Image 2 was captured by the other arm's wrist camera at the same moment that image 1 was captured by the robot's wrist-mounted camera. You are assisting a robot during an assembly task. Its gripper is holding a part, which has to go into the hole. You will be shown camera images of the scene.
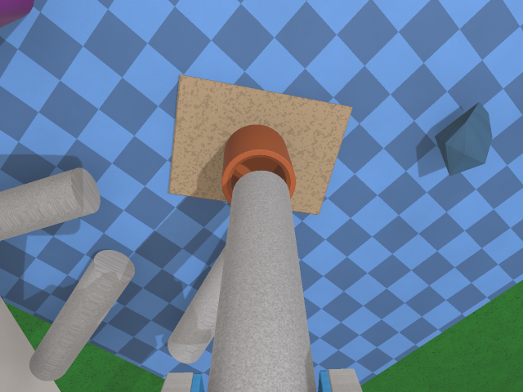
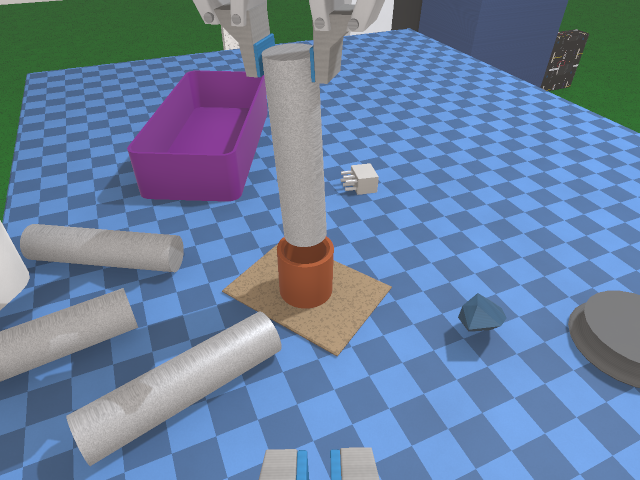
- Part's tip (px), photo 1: (260, 196)
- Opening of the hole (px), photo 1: (259, 184)
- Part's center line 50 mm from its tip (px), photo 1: (261, 265)
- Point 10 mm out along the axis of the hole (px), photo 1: (260, 193)
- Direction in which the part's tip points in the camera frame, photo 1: [0.00, -0.50, 0.87]
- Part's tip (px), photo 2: (305, 233)
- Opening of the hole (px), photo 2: (305, 247)
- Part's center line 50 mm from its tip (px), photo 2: (299, 164)
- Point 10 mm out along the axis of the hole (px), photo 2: (305, 235)
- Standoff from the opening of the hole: 12.0 mm
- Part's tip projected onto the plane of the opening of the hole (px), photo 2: (305, 247)
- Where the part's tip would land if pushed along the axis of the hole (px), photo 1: (259, 184)
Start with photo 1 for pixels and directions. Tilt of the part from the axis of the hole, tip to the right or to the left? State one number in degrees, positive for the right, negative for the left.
3
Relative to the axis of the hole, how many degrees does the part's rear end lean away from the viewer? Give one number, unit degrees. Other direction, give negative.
1
